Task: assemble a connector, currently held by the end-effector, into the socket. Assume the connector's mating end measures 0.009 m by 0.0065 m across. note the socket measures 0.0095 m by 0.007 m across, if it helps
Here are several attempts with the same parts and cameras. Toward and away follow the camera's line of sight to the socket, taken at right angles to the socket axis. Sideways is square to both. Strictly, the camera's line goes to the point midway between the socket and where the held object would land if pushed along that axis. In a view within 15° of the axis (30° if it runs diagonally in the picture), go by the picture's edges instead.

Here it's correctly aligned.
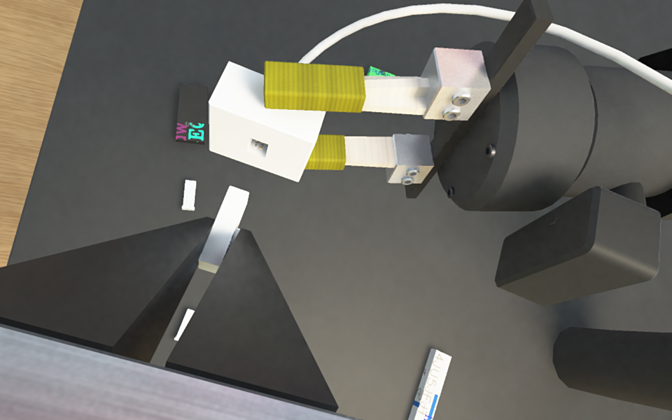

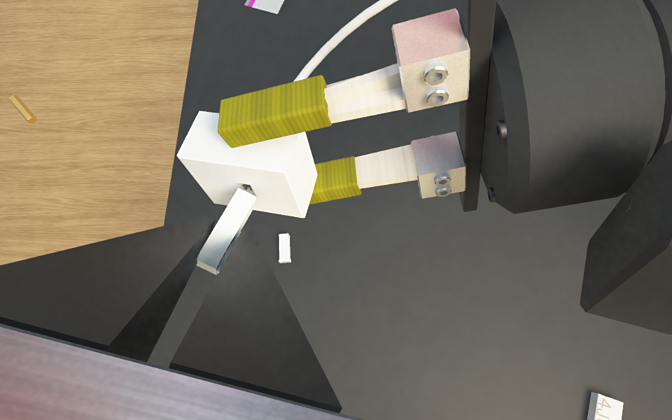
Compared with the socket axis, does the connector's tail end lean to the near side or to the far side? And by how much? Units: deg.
4° to the far side

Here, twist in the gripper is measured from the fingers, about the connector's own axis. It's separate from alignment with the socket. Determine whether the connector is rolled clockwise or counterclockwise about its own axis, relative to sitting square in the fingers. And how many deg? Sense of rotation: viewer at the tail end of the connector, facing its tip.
0°
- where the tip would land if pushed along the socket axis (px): x=248, y=192
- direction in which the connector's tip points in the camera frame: [0.38, -0.83, 0.41]

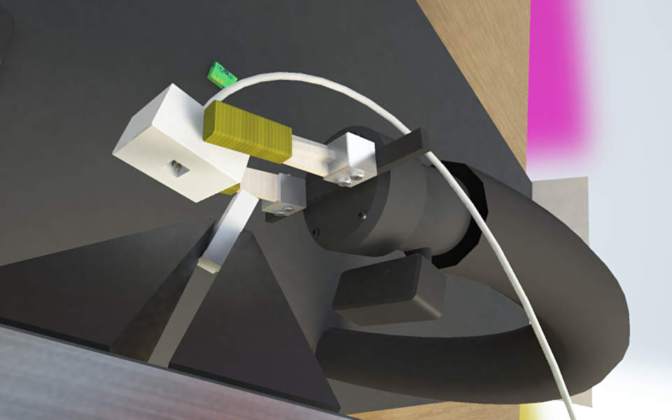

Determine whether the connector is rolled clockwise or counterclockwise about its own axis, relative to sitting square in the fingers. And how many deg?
16° clockwise
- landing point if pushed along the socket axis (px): x=254, y=172
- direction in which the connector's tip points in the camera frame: [0.32, -0.79, 0.52]

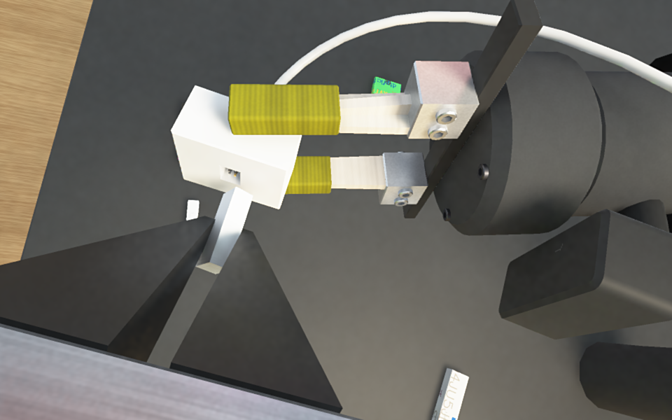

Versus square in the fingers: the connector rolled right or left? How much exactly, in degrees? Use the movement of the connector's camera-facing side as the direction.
25° right
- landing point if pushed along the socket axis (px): x=242, y=184
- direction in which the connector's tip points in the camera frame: [0.19, -0.88, 0.44]

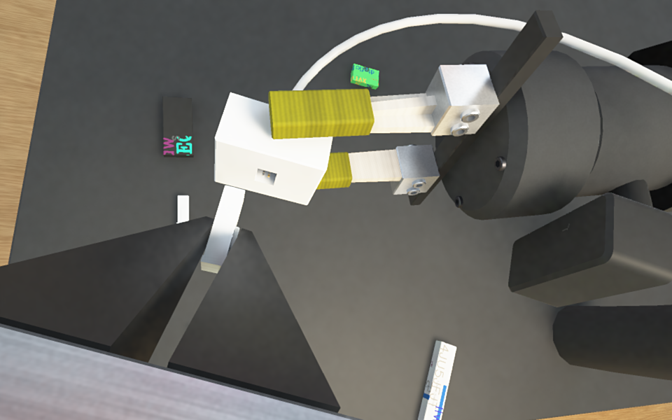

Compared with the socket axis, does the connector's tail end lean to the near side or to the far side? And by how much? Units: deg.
0°

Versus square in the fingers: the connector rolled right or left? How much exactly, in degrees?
0°
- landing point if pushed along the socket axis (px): x=241, y=169
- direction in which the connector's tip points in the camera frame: [0.14, -0.89, 0.43]

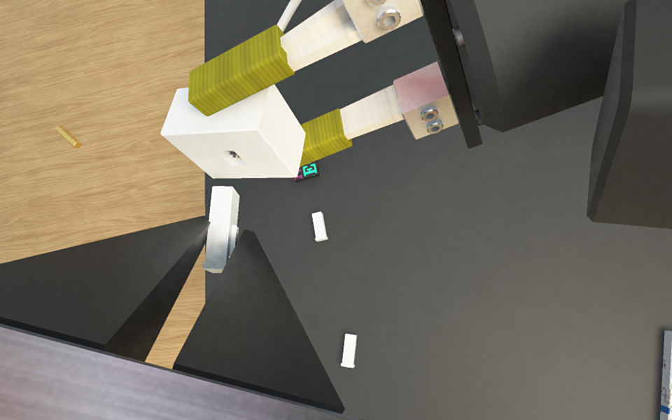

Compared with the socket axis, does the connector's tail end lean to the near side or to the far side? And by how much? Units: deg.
3° to the far side

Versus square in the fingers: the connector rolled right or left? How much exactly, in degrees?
14° left
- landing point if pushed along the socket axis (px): x=235, y=158
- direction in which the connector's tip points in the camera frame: [0.01, -0.96, 0.28]

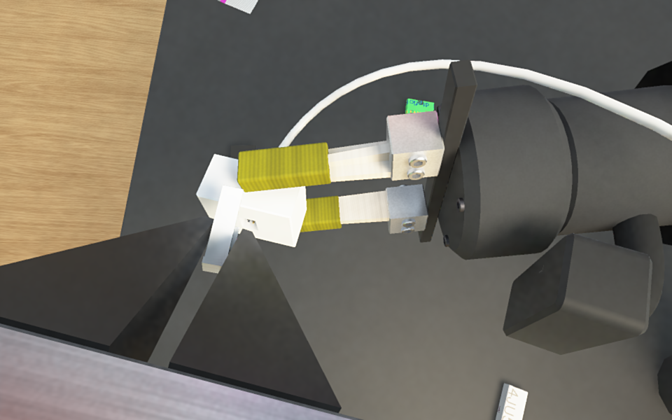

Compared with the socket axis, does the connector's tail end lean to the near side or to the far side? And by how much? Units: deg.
0°

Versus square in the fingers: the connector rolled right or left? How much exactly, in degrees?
0°
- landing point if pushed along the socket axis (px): x=234, y=189
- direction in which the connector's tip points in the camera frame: [0.11, -0.91, 0.40]

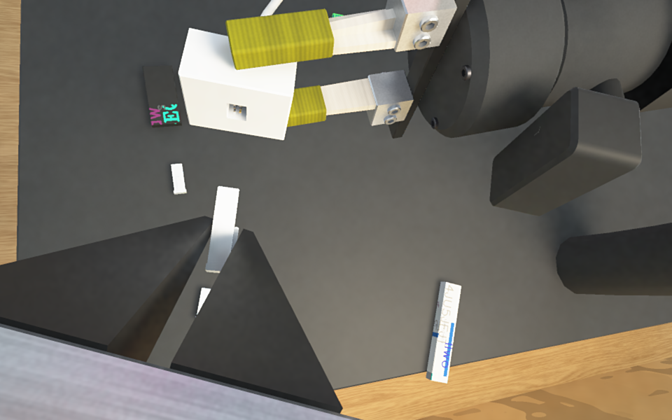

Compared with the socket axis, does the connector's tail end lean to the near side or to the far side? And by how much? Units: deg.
7° to the far side

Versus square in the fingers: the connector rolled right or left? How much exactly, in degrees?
2° right
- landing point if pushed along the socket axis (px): x=241, y=112
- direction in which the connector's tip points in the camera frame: [0.07, -0.97, 0.23]
